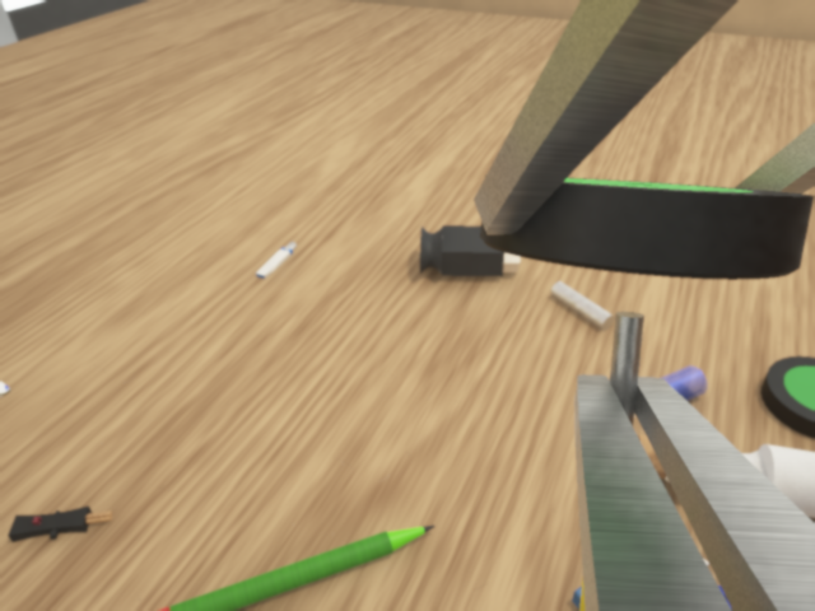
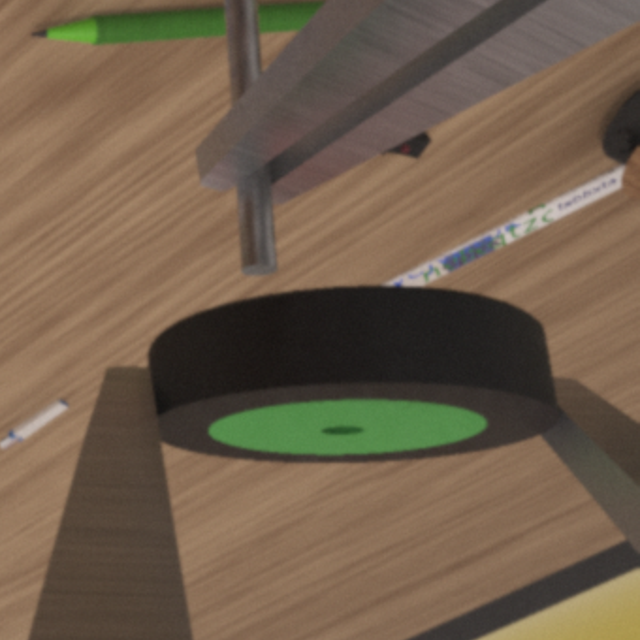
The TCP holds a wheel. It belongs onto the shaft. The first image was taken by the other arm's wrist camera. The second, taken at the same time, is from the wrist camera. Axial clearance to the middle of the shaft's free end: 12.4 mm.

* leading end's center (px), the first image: [628, 251]
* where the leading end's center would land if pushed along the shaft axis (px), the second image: [326, 257]
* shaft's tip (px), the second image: [259, 270]
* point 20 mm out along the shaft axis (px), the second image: [269, 412]
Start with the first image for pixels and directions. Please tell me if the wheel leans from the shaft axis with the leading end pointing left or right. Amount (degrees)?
2 deg left
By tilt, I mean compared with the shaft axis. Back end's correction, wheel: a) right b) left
b
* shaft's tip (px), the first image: [629, 314]
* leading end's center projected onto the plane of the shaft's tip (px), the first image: [621, 325]
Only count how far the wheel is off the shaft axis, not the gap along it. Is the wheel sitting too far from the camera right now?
No
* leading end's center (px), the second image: [335, 347]
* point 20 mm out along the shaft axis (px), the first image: [640, 202]
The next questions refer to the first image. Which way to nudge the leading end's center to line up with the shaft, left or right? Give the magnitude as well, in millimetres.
1.2 mm right
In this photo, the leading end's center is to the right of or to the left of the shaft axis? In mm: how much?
1.2 mm left
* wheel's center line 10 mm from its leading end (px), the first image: [636, 190]
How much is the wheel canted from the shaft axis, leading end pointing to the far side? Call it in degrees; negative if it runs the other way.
0
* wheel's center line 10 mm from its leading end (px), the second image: [341, 423]
